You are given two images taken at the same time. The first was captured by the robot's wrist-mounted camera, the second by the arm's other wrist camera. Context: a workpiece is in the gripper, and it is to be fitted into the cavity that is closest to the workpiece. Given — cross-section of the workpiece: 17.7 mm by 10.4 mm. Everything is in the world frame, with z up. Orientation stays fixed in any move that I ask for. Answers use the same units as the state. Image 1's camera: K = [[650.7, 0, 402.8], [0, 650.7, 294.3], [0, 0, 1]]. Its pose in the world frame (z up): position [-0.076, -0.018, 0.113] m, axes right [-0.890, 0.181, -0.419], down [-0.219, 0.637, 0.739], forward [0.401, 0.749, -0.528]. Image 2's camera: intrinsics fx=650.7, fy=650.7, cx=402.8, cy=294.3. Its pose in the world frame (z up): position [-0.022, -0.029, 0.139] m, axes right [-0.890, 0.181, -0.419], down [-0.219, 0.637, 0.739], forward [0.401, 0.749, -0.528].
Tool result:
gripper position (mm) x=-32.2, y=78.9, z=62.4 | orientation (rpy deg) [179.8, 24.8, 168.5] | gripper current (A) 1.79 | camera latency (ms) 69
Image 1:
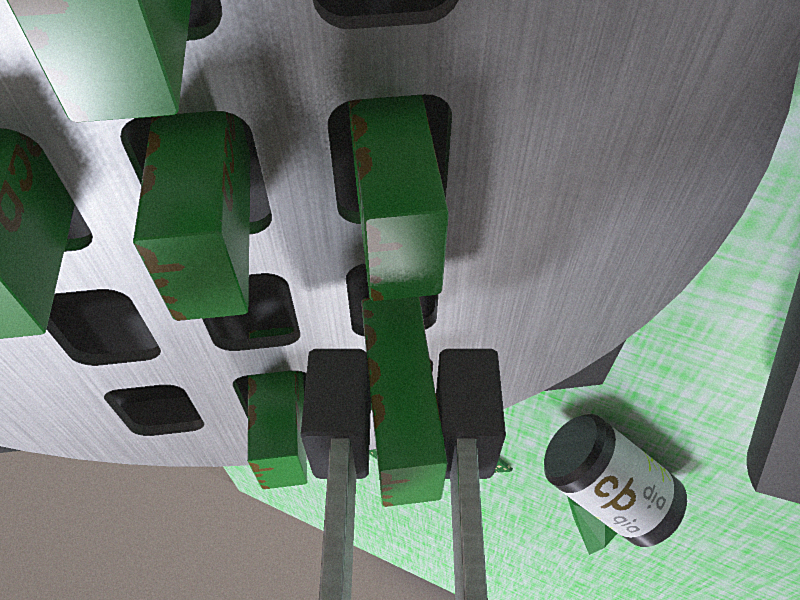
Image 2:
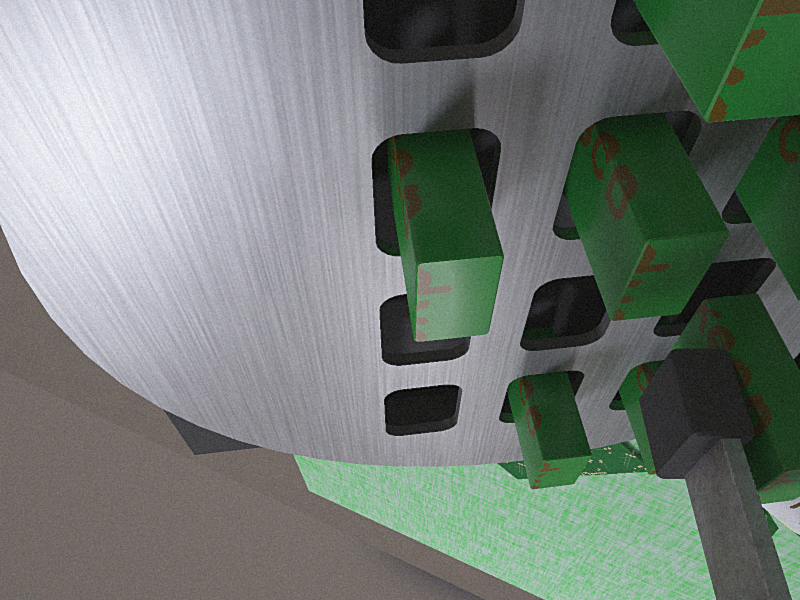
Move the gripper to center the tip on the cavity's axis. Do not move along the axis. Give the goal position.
x=-33.3, y=78.0, z=61.8
